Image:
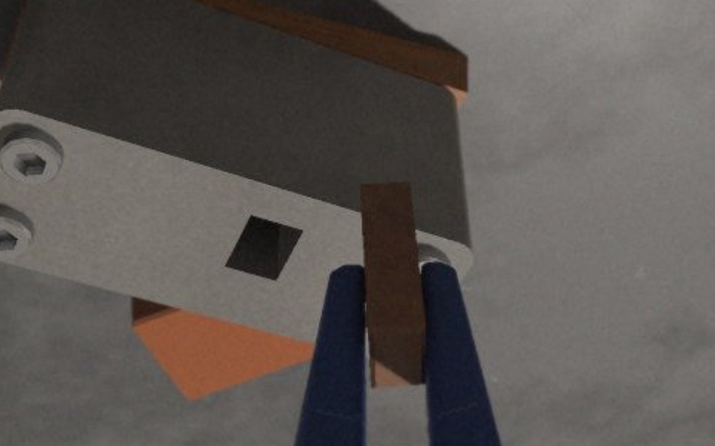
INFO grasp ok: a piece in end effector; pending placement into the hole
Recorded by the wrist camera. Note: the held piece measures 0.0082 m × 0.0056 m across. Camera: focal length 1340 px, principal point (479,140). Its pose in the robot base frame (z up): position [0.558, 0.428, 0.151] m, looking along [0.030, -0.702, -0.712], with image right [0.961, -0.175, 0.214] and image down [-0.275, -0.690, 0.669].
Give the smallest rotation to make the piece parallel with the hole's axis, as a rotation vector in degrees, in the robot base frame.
[3, -2, 1]
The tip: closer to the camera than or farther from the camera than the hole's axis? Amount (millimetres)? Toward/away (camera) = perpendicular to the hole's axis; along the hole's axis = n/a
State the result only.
12 mm closer
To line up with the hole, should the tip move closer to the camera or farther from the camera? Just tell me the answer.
farther
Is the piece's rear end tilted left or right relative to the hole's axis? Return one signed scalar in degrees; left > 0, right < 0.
-1.3
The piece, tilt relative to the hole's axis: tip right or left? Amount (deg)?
1.3° left
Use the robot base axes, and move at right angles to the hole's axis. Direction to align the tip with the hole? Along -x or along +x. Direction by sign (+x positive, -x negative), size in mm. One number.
-17
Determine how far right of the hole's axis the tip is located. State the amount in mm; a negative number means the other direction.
14
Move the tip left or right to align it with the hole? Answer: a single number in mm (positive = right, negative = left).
-14
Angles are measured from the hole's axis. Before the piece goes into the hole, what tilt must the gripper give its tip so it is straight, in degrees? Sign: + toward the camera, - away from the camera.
+3.8°
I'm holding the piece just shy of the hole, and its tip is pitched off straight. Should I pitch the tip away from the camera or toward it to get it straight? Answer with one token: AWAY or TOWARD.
TOWARD
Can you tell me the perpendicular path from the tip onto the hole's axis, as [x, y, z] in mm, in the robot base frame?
[-17.0, -8.1, -1.3]
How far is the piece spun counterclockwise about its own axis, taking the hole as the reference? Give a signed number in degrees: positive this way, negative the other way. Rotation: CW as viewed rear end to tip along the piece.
25.0
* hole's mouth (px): (263,248)
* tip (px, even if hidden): (385,208)
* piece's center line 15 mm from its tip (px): (392,296)
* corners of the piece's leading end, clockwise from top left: (364,184), (405,182), (406,231), (366,233)
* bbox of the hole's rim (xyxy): [224, 214, 303, 280]
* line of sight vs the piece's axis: 38.3°
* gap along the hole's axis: 6 mm
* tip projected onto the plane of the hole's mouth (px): (384,173)
